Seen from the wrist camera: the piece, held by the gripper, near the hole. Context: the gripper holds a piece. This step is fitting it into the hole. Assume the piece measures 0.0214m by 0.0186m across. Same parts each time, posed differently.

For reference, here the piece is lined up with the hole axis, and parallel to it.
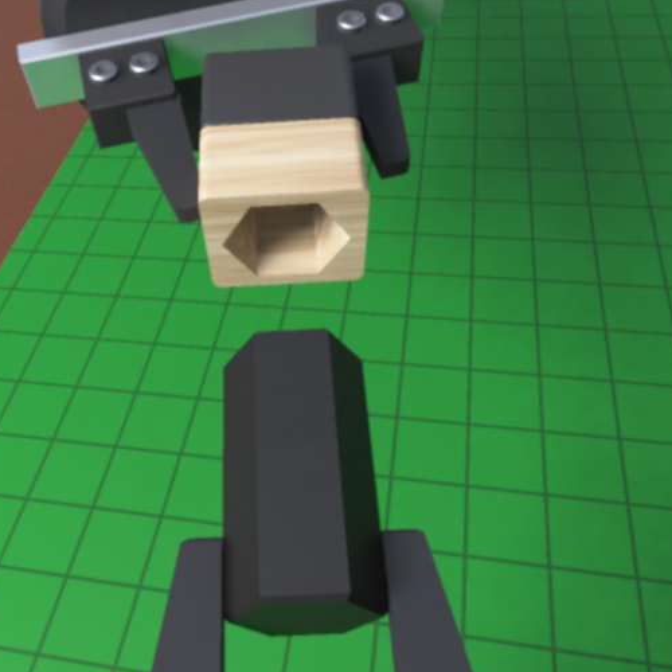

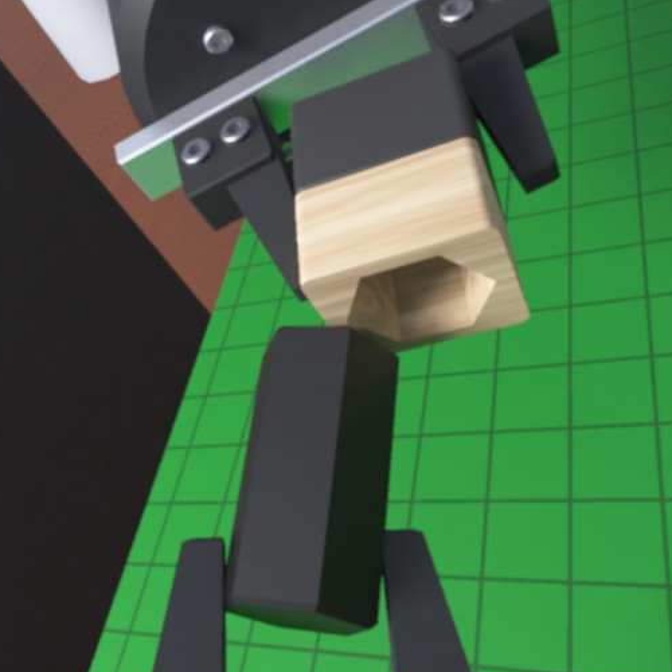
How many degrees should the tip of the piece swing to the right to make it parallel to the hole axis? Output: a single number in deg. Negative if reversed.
-11

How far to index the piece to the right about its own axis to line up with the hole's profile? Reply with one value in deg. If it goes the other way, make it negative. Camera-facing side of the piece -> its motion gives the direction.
-7

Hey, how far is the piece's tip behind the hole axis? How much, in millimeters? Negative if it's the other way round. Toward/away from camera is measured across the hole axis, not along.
7.6
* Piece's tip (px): (329, 352)

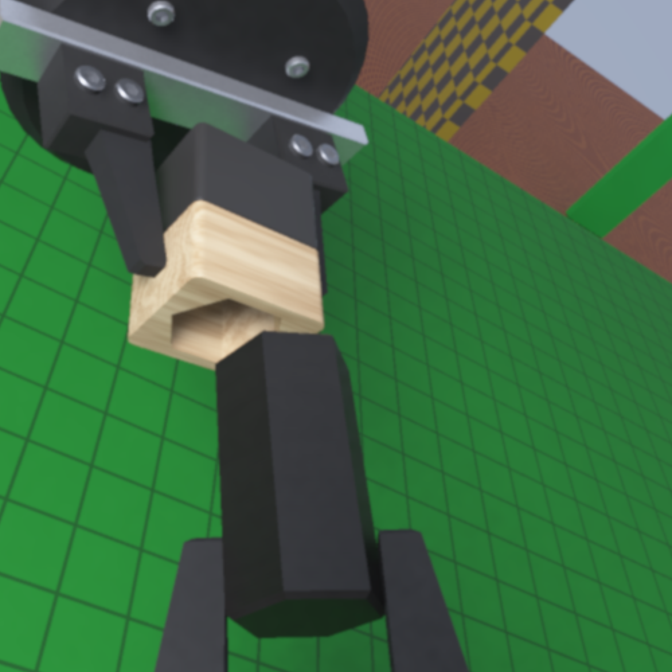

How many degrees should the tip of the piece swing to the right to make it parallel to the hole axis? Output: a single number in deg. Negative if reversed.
3

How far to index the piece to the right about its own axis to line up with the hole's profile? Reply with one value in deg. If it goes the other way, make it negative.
23

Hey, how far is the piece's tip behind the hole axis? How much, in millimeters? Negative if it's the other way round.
-13.2
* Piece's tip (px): (282, 363)

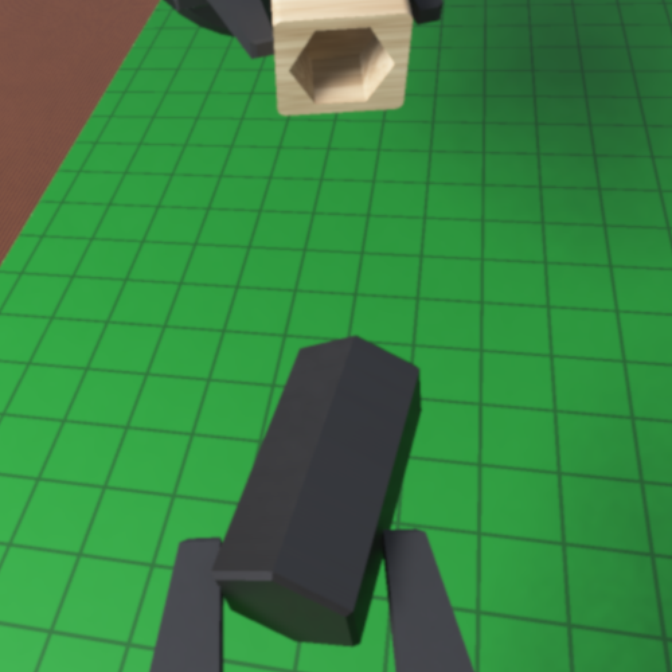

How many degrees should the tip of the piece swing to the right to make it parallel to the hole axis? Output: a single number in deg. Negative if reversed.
-20

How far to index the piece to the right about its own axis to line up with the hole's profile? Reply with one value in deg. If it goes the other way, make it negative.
-22

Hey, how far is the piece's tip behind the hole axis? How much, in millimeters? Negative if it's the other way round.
-0.7
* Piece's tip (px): (362, 375)

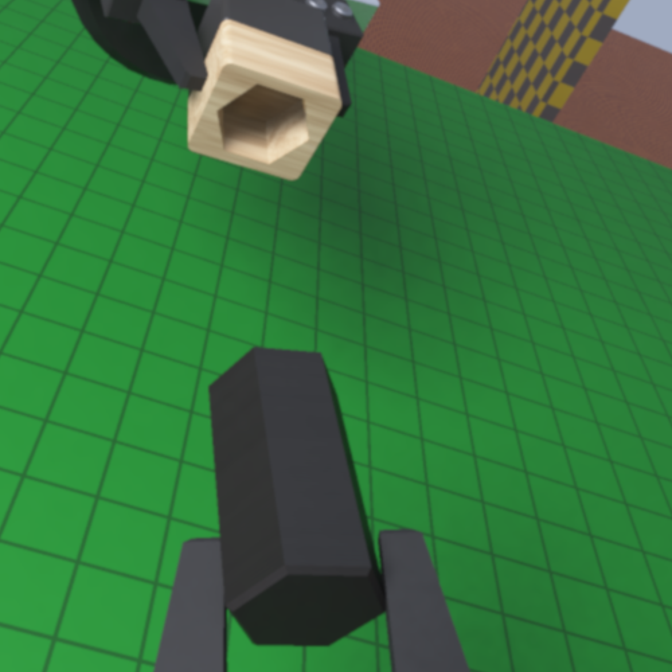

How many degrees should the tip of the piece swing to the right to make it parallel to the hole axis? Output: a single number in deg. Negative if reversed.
4

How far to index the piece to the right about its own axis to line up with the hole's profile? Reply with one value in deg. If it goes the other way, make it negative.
10

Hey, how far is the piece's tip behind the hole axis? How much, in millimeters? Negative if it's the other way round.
-2.3
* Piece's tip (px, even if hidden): (273, 387)

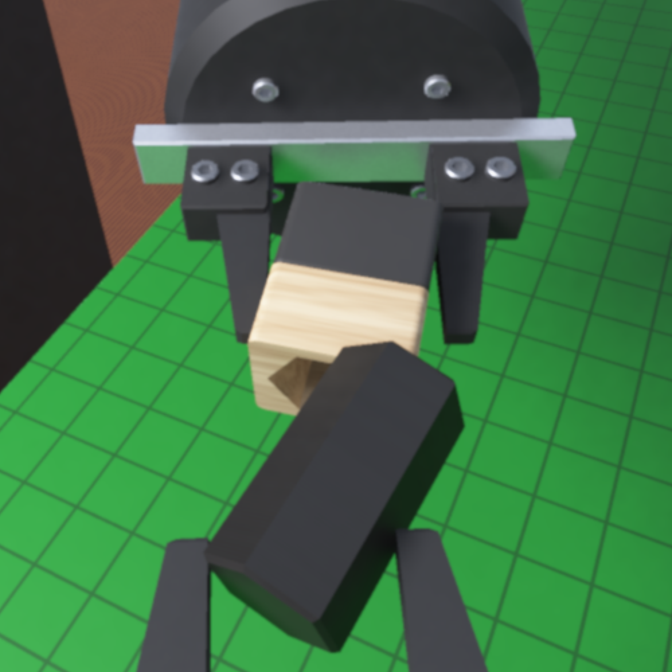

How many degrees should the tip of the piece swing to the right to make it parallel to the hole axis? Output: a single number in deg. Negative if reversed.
-19

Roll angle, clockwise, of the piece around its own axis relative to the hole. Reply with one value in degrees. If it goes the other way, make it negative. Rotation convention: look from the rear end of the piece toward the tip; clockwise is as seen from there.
13

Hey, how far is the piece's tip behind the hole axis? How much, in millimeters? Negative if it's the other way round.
-16.6
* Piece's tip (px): (405, 382)

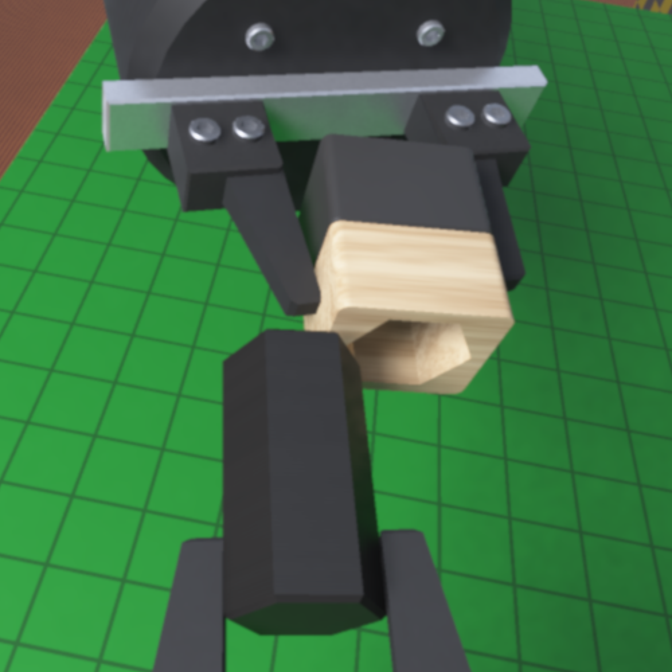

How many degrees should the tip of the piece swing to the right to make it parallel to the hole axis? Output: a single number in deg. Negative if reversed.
0

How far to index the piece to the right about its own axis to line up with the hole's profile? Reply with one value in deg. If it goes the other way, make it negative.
2

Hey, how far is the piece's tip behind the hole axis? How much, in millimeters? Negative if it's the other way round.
-6.1
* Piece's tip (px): (291, 359)

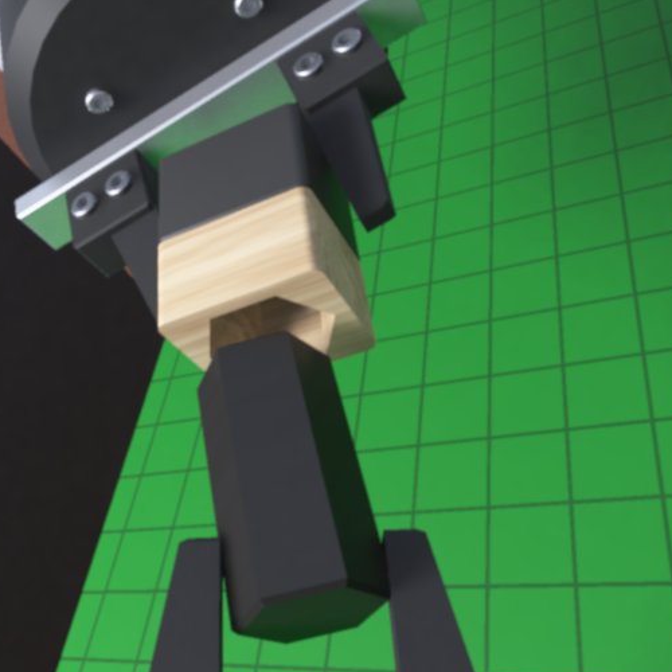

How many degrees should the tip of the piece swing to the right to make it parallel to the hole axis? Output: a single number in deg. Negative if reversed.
6

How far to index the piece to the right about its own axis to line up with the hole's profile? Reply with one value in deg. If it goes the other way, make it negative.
-17

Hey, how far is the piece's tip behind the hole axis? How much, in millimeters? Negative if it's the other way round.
2.4
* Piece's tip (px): (262, 369)
